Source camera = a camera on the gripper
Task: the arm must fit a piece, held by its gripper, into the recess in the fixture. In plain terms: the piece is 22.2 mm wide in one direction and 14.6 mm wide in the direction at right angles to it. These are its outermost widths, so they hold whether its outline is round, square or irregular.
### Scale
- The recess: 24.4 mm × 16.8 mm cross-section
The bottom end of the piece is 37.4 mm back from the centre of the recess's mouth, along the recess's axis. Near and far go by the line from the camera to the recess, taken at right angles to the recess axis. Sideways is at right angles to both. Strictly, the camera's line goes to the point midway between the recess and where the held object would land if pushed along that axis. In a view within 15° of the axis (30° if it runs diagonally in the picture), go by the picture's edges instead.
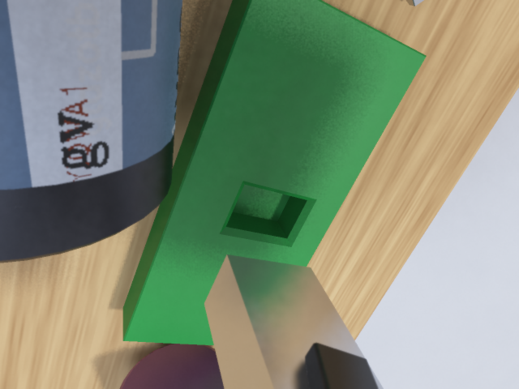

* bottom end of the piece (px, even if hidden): [257, 282]
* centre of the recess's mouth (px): [269, 216]
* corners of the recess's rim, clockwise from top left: [246, 187], [309, 203], [289, 241], [227, 230]
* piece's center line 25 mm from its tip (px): [295, 374]
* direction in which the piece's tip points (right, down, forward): [-0.29, -0.51, 0.81]
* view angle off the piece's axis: 47°
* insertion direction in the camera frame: [-0.28, -0.50, 0.82]
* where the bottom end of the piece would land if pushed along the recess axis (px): [224, 201]
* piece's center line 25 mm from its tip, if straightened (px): [295, 374]
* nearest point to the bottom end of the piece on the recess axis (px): [312, 295]

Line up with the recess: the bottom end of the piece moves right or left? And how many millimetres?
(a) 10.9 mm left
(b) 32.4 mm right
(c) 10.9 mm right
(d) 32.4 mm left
c

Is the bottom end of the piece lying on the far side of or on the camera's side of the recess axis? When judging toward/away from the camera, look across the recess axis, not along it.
camera's side
